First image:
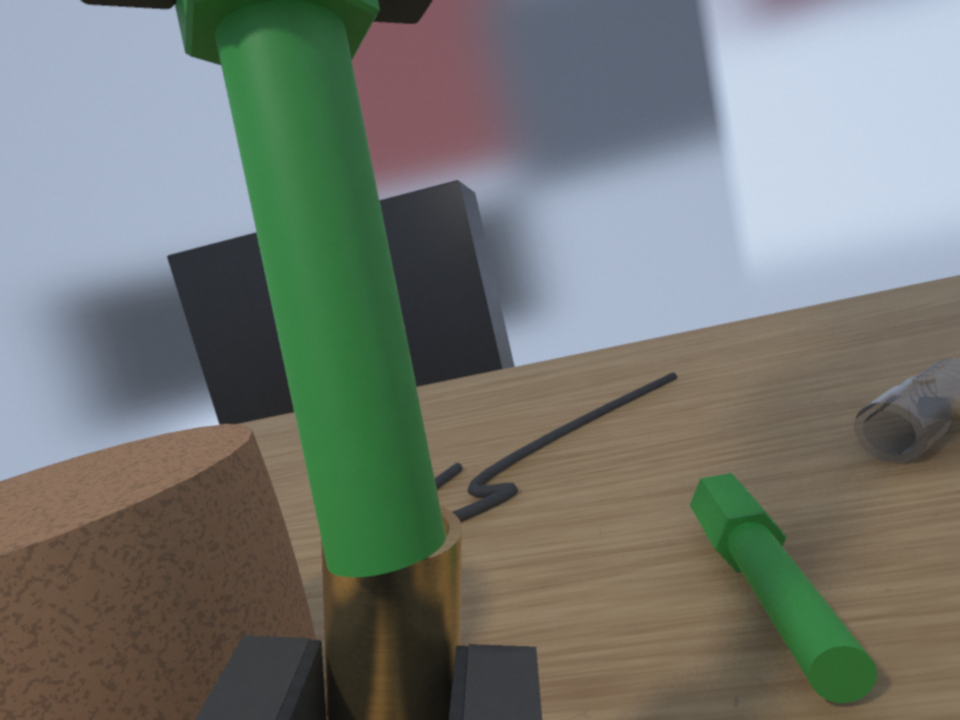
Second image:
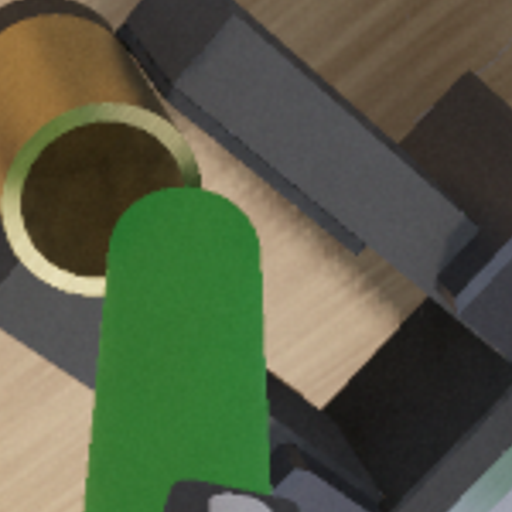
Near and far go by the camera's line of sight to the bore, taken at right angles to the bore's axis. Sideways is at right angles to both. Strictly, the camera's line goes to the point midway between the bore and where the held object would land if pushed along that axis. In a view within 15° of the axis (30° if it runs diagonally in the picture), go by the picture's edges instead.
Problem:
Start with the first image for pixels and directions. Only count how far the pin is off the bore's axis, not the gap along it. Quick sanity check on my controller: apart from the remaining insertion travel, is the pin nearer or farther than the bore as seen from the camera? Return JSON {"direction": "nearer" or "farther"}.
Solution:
{"direction": "nearer"}
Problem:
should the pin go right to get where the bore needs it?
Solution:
yes
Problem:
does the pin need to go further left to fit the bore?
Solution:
no
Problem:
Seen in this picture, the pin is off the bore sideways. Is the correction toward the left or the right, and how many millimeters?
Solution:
Toward the right, 0.6 mm
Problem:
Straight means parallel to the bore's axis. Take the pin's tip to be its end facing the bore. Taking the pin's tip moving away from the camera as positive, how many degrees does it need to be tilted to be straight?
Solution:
10°
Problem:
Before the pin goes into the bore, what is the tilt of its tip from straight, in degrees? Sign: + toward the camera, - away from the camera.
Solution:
+10°
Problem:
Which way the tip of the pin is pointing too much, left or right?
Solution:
It points too much to the right.
